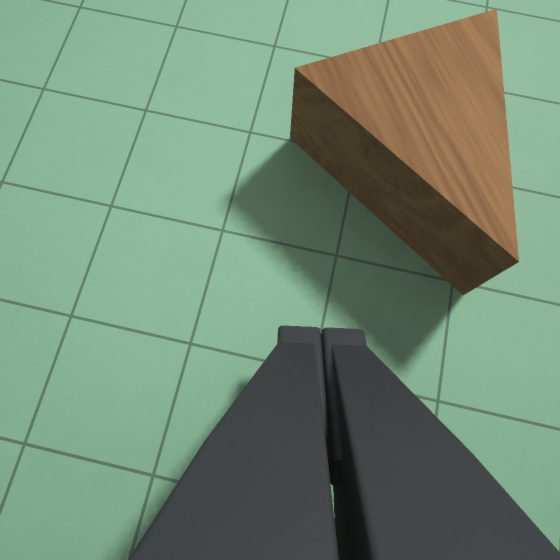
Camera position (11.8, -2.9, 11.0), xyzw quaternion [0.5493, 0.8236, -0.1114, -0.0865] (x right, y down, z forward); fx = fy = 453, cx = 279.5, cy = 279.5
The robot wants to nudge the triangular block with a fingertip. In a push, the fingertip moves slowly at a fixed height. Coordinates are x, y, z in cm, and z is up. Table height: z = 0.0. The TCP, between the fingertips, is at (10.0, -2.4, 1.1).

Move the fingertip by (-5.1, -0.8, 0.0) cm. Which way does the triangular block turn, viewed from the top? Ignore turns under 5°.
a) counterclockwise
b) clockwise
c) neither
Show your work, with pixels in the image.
The push goes from (319, 338) to (363, 137).
In the image, it goes mostly up.
The center of mass is at (415, 140). Projected to the push's height, it's at (413, 145).
The push's line passes left of the center of mass.
Pushing up, left of the center of mass, turns it clockwise.
Answer: b

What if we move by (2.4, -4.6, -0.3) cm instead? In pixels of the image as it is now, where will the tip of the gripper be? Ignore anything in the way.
(82, 361)

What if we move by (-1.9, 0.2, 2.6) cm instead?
(389, 217)

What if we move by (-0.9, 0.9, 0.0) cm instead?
(370, 317)
